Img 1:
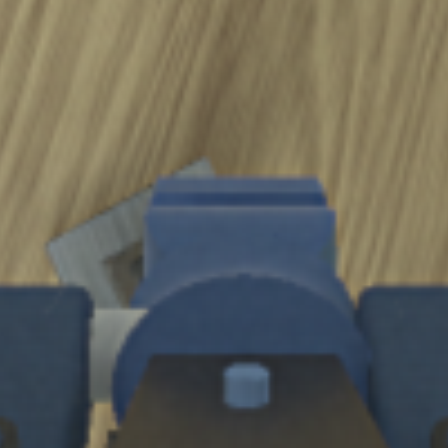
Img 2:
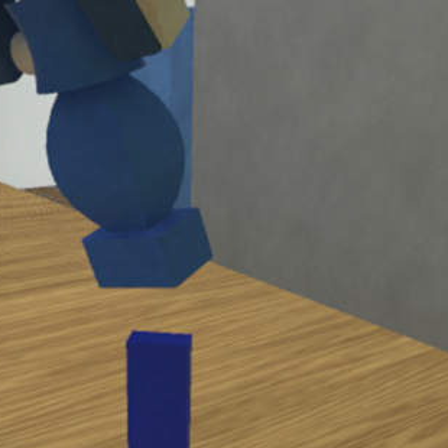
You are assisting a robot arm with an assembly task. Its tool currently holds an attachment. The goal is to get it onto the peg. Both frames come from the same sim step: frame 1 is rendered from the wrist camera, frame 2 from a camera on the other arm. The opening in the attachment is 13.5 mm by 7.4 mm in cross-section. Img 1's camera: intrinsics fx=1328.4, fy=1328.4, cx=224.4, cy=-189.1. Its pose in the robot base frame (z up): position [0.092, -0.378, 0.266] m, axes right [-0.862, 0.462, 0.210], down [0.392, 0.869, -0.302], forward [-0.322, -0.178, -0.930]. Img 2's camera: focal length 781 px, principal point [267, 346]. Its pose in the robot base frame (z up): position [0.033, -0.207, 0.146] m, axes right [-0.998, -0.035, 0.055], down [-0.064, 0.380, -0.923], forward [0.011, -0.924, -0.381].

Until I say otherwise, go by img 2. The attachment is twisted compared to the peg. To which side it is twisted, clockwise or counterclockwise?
Clockwise
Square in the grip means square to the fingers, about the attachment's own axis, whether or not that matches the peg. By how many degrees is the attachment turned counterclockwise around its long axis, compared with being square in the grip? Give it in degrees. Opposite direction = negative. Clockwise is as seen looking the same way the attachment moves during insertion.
0
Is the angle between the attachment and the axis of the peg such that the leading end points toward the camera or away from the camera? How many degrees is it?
Away, 3°
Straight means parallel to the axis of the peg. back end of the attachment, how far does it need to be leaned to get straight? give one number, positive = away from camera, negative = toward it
+3°
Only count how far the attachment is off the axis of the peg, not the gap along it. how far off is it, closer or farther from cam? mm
farther, 7 mm
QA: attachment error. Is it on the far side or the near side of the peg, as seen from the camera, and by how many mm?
Far side, 7 mm
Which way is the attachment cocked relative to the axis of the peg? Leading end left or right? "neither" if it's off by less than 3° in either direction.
Right
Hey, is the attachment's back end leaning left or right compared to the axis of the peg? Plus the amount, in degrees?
Left, 17°
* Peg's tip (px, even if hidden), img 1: [256, 279]
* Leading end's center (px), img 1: [238, 235]
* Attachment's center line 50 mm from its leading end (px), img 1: [243, 370]
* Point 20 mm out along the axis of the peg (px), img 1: [295, 283]
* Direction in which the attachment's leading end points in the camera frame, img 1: [0.00, 0.09, 1.00]
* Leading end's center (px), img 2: [156, 272]
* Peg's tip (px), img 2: [159, 337]
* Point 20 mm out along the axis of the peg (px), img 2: [159, 242]
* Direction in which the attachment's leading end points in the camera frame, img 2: [0.24, 0.86, 0.45]
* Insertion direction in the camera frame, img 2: [-0.05, 0.92, 0.38]
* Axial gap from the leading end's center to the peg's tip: 12 mm
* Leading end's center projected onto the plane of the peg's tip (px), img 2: [156, 324]
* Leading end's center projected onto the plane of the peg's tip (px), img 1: [218, 236]
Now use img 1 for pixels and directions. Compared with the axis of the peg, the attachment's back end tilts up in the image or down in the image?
Down
